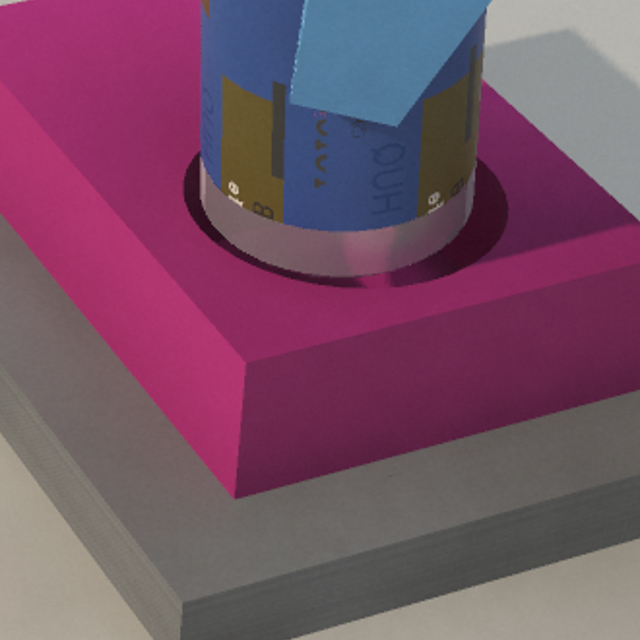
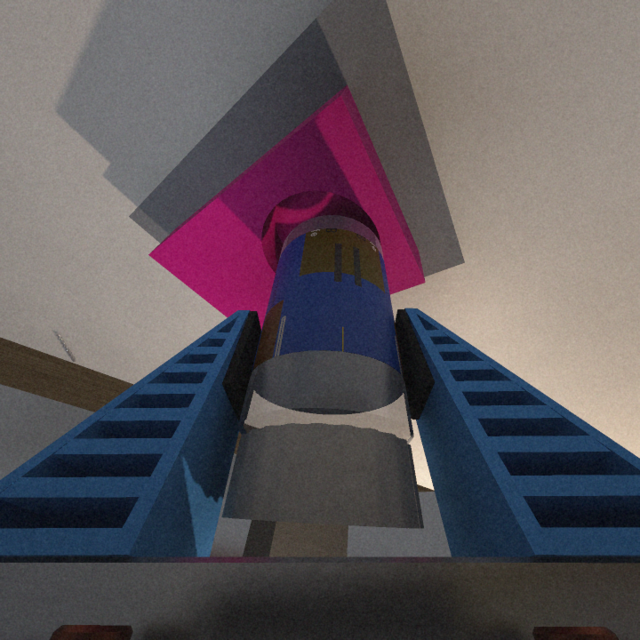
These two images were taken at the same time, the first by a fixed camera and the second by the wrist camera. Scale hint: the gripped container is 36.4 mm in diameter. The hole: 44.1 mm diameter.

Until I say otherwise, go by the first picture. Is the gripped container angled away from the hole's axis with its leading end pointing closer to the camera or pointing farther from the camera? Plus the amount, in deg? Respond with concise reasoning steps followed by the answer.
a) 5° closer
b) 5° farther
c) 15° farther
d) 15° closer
If it were straight, the gripped container would be seen about 57° from end-on
It's seen about 52° from end-on
Its rear end leans 57 - 52 = 5° closer to the camera, so its leading end points farther from the camera
So: b
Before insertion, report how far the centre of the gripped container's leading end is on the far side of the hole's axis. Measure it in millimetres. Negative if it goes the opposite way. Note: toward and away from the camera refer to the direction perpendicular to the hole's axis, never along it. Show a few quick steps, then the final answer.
The first picture: leading end at (335, 202), hole at (345, 195)
The second picture: leading end at (331, 258), hole at (320, 252)
Let g be the gap along the axis, d the offset away from the first picture's camera, and s the offset to the right in the first picture
s ≈ -1.1 mm
In the first picture it looks -1.0 mm out along the axis: 0.84 g + 0.54 d = -1.0
In the second picture it looks 4.7 mm across the axis (right is positive): -0.97 d - 0.23 s = 4.7
Solving: g = 1.8 mm, d = -4.6 mm
So: -4.6
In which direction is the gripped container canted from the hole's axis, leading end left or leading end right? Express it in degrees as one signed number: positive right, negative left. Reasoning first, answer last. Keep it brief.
Leading end at (335, 202)
10 mm back along its center line: (337, 142)
If it were straight, that would be at (342, 139)
The difference has a component of 3.9 px left
At about 7.6 px/mm, that's 3.9 / 7.6 = 0.5 mm
Its rear end leans asin(0.5 / 10) = 3° that way, so its leading end points right
So: 3
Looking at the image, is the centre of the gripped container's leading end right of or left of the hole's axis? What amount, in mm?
Left, 1.1 mm
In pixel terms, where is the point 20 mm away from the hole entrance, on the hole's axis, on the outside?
(358, 69)
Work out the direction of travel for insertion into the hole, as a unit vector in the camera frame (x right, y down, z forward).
[-0.01, 0.84, 0.55]
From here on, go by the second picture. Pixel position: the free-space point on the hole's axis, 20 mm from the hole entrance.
(311, 288)
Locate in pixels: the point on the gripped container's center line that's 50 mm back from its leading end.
(326, 389)
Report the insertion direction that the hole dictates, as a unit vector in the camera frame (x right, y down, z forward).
[0.13, -0.74, 0.67]
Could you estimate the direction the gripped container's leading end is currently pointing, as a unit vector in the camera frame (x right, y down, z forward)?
[0.04, -0.77, 0.63]
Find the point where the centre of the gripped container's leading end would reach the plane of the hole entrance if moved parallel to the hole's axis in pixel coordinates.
(332, 256)
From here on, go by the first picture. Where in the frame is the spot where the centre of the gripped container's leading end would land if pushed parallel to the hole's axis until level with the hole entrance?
(334, 213)
